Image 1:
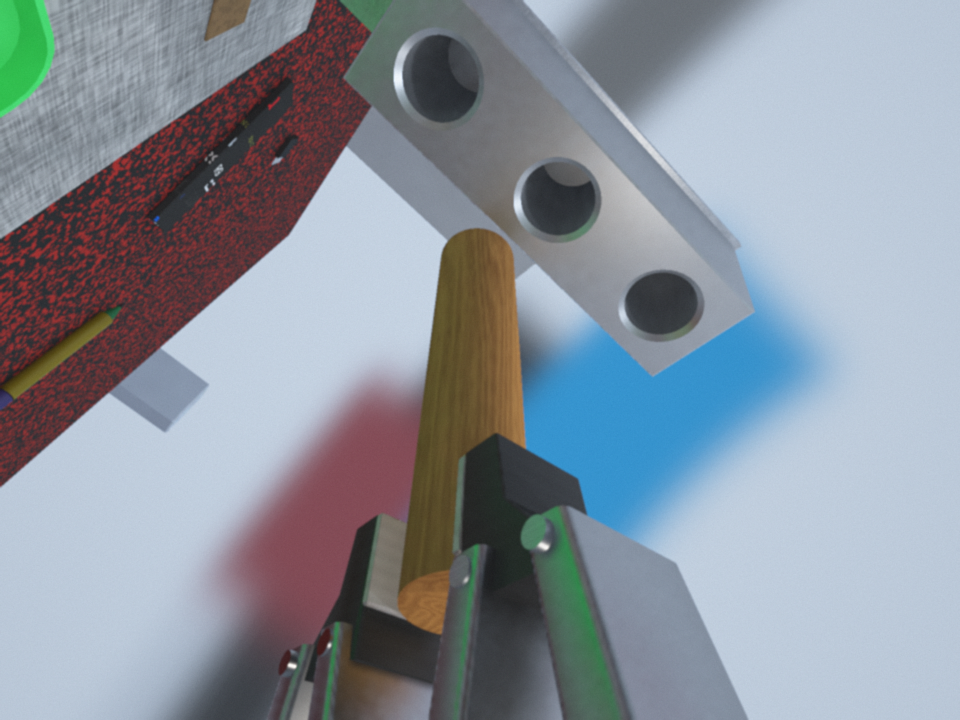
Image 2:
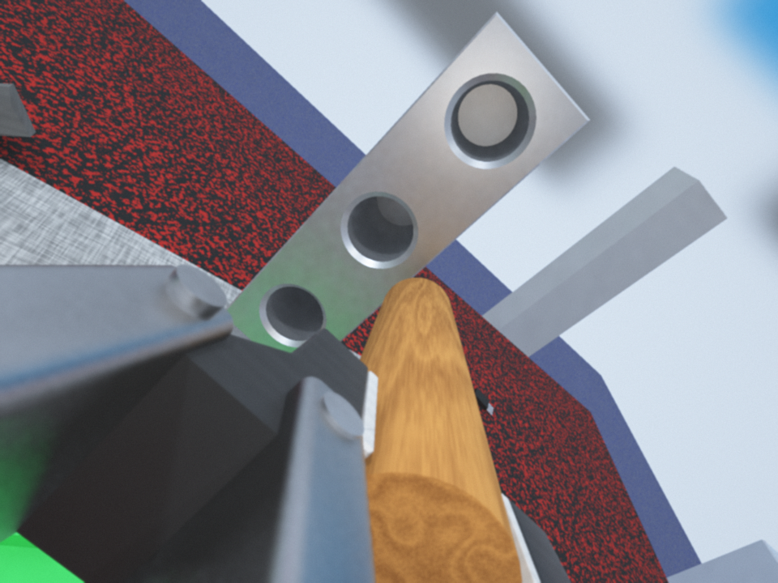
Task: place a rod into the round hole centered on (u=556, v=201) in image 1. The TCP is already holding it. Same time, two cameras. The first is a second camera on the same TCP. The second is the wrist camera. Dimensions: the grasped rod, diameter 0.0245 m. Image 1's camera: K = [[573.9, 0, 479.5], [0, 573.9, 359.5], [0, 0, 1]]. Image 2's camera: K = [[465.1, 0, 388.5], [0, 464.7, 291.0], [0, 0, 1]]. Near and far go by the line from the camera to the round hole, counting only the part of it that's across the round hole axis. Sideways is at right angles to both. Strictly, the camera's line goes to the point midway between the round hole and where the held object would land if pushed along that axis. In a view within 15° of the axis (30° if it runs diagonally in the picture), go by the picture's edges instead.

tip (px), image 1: [477, 261]
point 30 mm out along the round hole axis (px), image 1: [544, 236]
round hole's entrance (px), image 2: [379, 231]
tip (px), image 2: [416, 311]
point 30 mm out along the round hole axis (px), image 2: [359, 257]
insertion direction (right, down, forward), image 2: [0.18, -0.38, 0.91]
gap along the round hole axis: 14.7 mm
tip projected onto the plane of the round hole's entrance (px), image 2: [421, 295]
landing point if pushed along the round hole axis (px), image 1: [486, 244]
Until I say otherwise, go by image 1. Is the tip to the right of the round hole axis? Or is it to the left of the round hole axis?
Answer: left
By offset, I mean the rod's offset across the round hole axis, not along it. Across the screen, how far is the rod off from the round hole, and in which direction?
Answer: 15.8 mm to the left
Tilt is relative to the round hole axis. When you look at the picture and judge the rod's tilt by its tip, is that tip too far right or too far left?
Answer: The tip is too far left.
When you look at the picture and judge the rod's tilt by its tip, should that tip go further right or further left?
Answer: The tip should go further right.
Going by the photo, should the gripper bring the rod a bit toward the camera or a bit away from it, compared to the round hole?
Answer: A bit toward the camera, 24.6 mm.
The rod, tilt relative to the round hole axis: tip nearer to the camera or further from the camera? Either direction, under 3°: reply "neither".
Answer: neither
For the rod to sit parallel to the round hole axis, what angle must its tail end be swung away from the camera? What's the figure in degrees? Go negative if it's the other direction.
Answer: -1
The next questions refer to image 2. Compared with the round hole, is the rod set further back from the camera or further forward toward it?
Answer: Further back
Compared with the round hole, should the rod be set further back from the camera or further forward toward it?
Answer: Further forward
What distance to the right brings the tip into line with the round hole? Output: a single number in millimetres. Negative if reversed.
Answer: -24.6
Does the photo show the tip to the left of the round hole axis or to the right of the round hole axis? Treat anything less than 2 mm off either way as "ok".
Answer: right
